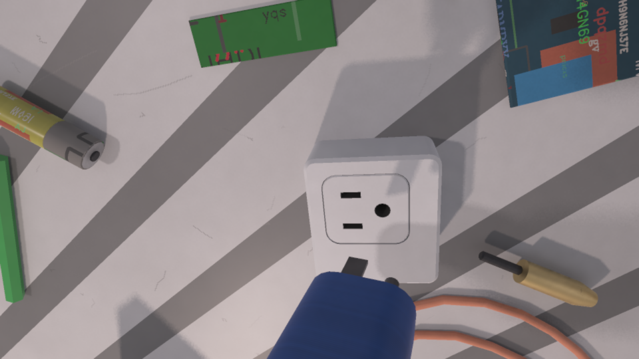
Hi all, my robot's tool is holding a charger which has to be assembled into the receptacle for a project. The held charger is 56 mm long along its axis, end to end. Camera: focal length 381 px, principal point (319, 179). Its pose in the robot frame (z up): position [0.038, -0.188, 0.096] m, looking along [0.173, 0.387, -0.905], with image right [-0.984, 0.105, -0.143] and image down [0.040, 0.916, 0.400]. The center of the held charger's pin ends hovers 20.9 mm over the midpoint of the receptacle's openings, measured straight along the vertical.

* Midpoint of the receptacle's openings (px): (365, 210)
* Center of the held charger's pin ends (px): (373, 278)
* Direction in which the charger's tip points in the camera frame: [0.35, -0.39, 0.86]
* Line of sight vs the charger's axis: 39.6°
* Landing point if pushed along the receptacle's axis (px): (374, 243)
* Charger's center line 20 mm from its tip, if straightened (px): (372, 324)
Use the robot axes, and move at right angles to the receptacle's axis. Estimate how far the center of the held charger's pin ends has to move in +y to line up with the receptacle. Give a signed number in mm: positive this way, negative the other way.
-13.7
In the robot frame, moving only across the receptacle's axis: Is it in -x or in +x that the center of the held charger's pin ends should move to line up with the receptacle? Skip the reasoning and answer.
+x
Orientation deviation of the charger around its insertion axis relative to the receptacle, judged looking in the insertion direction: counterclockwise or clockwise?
clockwise
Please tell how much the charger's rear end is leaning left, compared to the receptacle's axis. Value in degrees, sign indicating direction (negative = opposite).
12.0
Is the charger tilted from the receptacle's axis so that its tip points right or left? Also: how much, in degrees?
Right, 12.0°
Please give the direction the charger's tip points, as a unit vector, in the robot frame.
[-0.21, 0.01, -0.98]
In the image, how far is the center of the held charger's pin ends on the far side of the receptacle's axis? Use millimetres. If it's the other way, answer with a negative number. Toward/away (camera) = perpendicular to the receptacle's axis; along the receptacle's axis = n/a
13.4
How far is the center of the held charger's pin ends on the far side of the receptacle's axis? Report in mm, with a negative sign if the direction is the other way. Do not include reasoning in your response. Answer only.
13.4
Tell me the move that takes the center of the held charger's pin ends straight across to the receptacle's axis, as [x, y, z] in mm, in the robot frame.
[2.4, -13.7, 0.0]
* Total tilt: 12.0°
